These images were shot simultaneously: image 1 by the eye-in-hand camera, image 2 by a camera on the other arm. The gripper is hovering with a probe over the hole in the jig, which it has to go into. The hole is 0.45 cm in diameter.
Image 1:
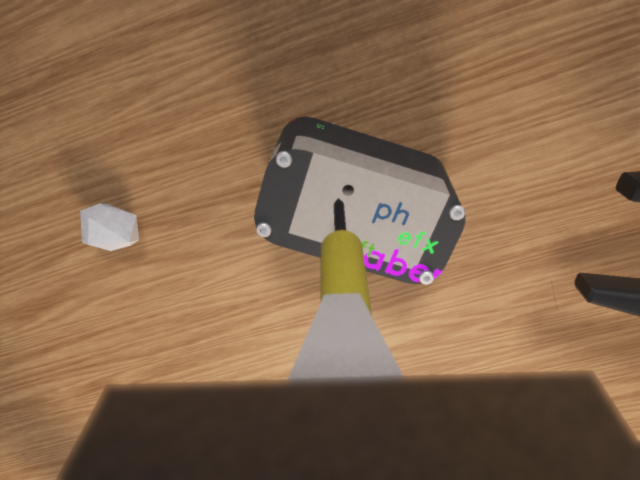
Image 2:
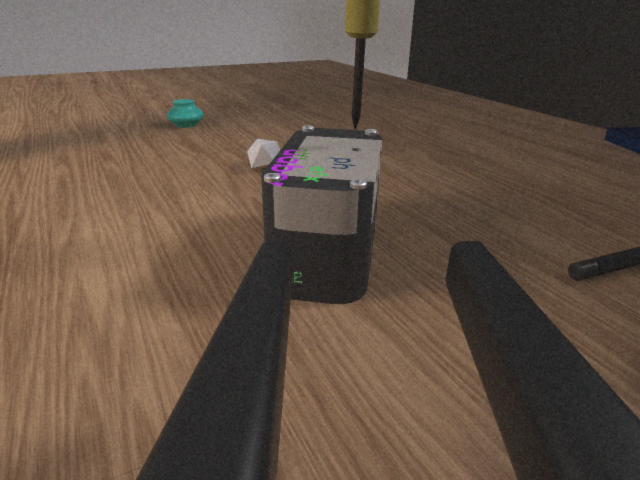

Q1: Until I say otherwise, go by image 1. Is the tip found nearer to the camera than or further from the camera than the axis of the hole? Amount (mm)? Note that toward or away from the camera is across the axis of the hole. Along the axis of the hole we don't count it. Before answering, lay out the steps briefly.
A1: Image 1: tip at (338, 198), hole at (348, 190)
Image 2: tip at (355, 129), hole at (356, 149)
Let g be the gap along the axis, d the offset away from image 1's camera, and s the offset to the right in image 1
s ≈ -3.5 mm
In image 1 it looks 3.1 mm out along the axis: 0.38 g + 0.93 d + 0.02 s = 3.1
In image 2 it looks 8.4 mm out along the axis: 0.96 g - 0.06 d - 0.29 s = 8.4
Solving: g = 7.7 mm, d = 0.3 mm
Answer: Further, 0.3 mm

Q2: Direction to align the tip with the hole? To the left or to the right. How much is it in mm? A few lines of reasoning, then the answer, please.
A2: Tip at (338, 198), hole at (348, 190)
Gap along the axis ≈ 7.7 mm
Pushed straight in, it lands at (338, 190)
Its miss has a component of 9.3 px to the left
Scale that way ≈ 2.66 px/mm
Offset = 9.3 / 2.66 = 3.5 mm
Answer: Right, 3.5 mm

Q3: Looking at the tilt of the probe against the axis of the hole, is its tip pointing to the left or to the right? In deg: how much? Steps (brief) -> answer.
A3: Tip at (338, 198)
50 mm back along its center line: (342, 268)
If it were straight, that would be at (334, 268)
The difference has a component of 8.5 px to the right
At about 3.58 px/mm, that's 8.5 / 3.58 = 2.4 mm
Its rear end leans asin(2.4 / 50) = 3° that way, so its tip points to the left
Answer: Left, 3 degrees
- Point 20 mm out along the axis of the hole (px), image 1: (347, 212)
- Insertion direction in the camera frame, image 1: [0.05, -0.46, 0.89]
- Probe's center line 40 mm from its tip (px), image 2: (361, 26)
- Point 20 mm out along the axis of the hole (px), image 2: (358, 101)
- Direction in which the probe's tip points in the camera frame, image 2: [-0.02, 0.86, 0.50]
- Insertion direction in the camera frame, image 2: [-0.01, 0.89, 0.46]
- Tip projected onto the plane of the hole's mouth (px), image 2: (354, 147)
